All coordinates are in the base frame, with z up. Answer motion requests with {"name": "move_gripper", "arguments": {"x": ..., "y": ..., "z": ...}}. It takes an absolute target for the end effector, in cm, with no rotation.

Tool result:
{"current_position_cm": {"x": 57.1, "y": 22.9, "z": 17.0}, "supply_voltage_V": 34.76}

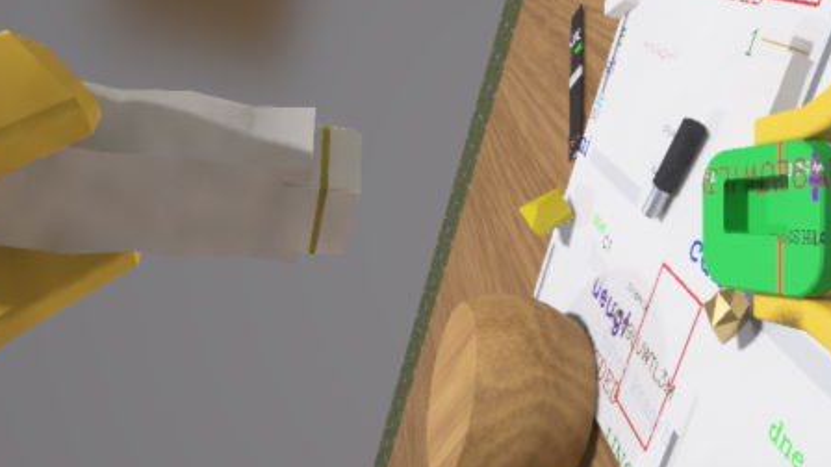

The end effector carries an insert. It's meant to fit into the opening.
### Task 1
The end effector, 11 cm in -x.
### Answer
{"name": "move_gripper", "arguments": {"x": 46.1, "y": 22.9, "z": 17.0}}
